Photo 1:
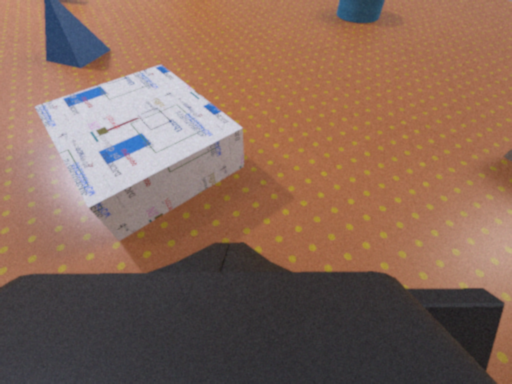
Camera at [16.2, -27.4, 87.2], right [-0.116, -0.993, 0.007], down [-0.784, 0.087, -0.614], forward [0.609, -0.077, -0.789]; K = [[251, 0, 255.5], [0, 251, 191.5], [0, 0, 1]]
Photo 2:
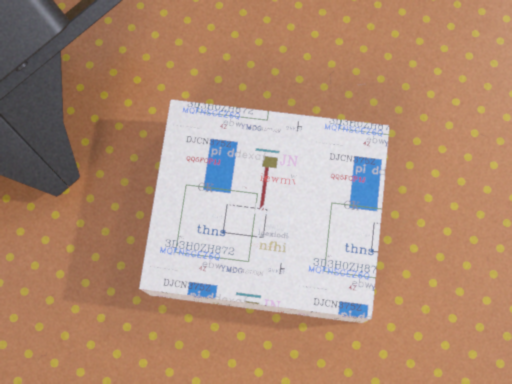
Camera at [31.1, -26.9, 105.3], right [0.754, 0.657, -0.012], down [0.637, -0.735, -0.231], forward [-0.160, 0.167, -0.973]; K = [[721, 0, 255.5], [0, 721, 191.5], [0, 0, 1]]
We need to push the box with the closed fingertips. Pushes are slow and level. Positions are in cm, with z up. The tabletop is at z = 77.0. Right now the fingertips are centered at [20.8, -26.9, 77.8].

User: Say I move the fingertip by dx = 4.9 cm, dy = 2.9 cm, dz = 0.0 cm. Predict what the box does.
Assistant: It slides along with almost no turn.
